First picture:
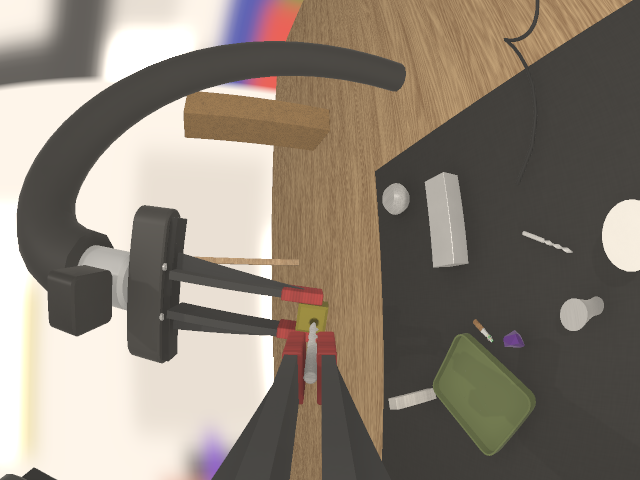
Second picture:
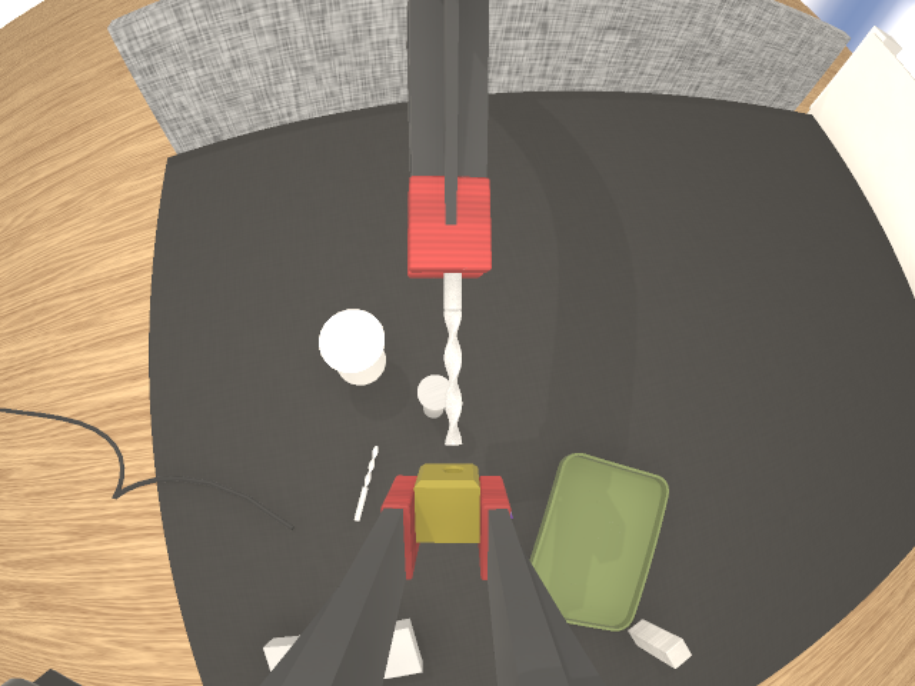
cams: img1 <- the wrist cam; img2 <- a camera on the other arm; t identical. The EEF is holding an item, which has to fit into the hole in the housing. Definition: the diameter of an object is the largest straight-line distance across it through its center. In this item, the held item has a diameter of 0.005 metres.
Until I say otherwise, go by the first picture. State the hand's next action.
It's lined up and straight, so slide it straight in.
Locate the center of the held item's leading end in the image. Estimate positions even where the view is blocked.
(314, 326)
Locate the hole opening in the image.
(314, 322)
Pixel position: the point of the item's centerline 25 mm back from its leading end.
(313, 340)
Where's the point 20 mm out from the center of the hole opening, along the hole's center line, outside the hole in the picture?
(313, 332)
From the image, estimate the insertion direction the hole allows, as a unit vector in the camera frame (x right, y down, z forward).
[0.00, -0.02, 1.00]
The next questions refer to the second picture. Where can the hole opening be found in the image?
(453, 469)
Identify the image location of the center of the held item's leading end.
(453, 444)
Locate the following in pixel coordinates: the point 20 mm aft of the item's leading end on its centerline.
(453, 374)
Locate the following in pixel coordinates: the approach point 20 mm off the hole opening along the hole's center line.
(453, 401)
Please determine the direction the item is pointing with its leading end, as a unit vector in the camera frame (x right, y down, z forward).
[0.00, 1.00, 0.03]
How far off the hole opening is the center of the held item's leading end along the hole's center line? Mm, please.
7.6 mm
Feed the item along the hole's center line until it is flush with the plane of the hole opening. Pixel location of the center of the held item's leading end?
(453, 469)
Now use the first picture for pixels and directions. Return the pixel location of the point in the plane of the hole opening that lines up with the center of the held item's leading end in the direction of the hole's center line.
(314, 322)
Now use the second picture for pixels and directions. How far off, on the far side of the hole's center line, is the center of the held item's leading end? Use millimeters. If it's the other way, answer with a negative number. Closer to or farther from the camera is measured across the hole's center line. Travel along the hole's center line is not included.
0.1
